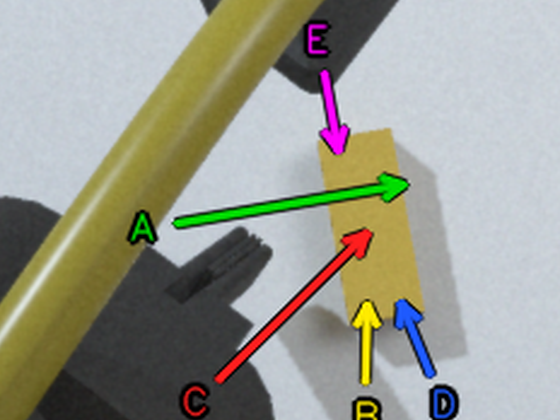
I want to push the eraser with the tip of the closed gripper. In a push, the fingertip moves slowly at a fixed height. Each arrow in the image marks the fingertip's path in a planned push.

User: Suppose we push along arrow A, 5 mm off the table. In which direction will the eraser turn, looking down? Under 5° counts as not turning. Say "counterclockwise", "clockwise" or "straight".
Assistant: clockwise
